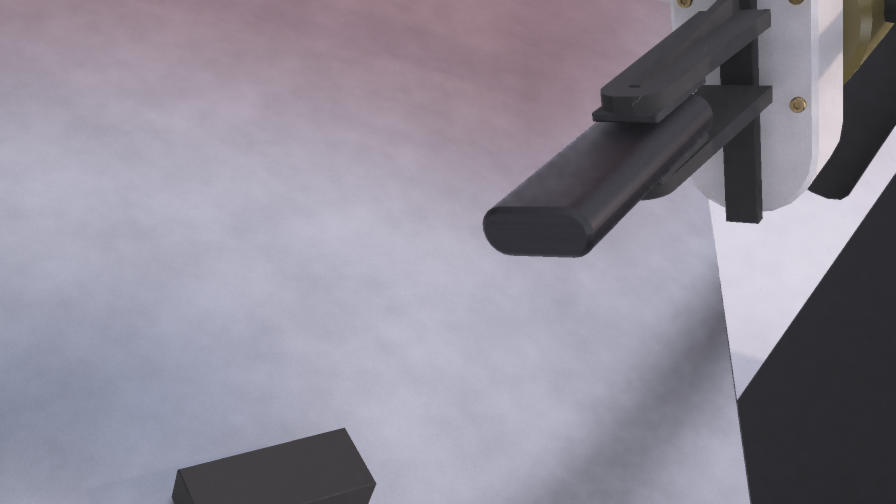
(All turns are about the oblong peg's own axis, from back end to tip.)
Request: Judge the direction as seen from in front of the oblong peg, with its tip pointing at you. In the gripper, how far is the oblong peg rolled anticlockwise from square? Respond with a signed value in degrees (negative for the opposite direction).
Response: 5

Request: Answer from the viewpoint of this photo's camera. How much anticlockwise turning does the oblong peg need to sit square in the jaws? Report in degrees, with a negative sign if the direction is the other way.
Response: -5

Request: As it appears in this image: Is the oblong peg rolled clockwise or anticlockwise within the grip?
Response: anticlockwise

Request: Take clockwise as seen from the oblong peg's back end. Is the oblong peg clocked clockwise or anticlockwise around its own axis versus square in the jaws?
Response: clockwise
